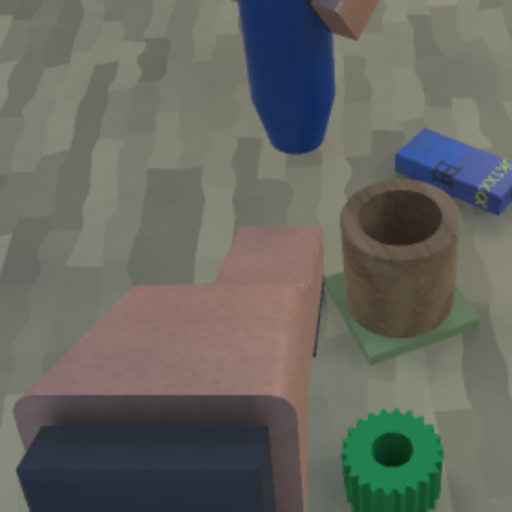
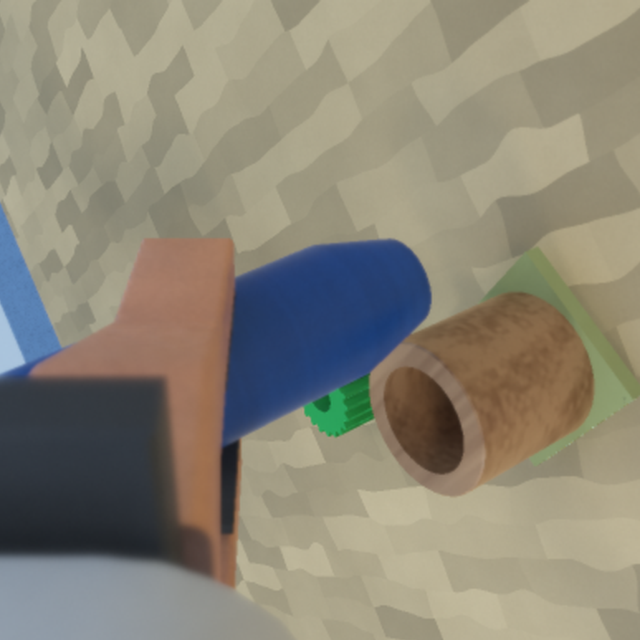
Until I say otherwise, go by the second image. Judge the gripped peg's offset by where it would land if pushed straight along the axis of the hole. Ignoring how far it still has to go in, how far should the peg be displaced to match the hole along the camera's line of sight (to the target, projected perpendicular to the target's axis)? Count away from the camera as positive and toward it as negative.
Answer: +30 mm
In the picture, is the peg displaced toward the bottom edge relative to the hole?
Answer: No
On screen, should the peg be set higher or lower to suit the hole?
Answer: lower
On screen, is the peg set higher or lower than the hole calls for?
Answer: higher
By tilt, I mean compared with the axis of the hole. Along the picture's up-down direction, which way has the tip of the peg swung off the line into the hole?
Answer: Upward
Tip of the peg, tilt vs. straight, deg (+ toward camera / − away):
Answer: 2°
